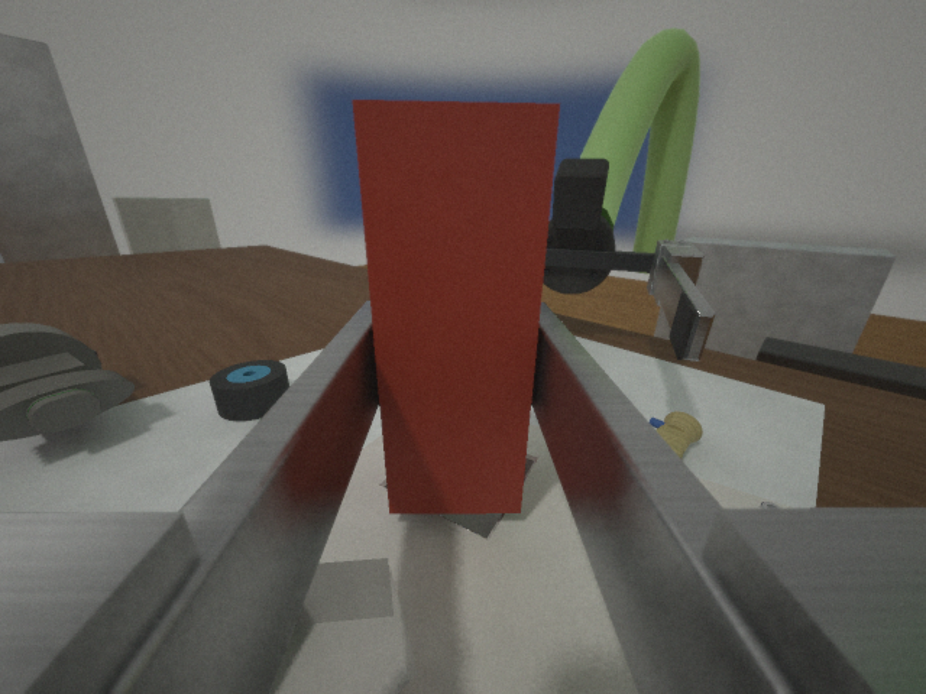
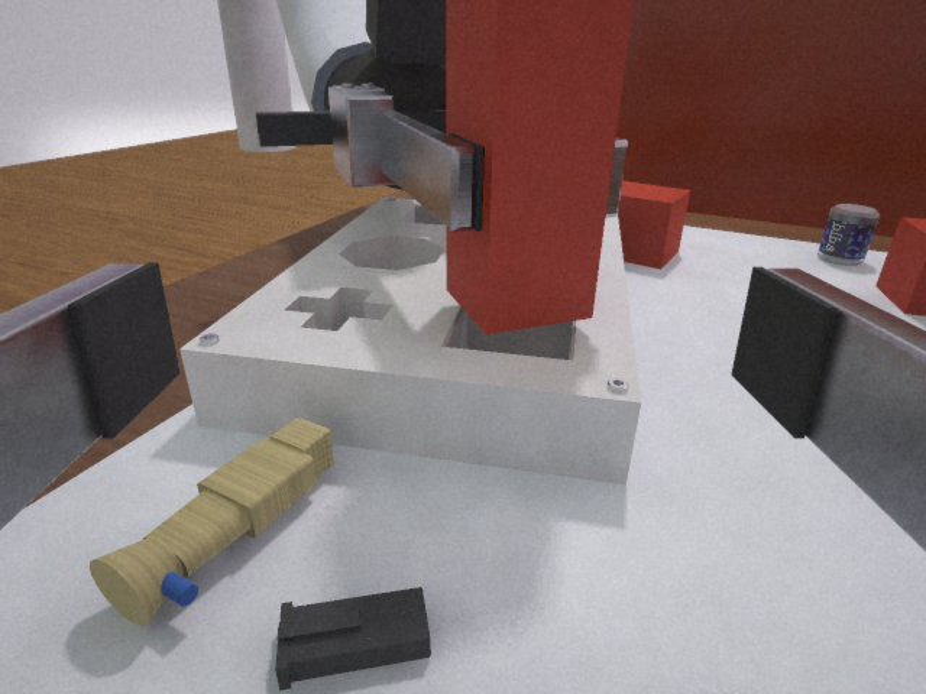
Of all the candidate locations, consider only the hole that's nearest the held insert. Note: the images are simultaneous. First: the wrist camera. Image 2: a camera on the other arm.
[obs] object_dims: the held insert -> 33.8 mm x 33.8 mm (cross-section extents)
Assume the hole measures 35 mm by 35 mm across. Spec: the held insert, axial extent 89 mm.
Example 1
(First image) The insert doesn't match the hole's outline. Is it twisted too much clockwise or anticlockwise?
anticlockwise
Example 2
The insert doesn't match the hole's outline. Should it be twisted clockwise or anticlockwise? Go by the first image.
clockwise
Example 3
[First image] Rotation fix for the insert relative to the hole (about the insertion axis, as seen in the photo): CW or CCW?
CW
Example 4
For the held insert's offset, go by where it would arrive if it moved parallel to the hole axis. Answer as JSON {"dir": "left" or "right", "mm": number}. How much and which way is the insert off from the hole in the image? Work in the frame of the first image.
{"dir": "left", "mm": 2.4}
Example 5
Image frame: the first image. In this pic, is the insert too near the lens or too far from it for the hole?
Too near
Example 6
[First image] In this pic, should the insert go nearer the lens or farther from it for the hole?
Farther
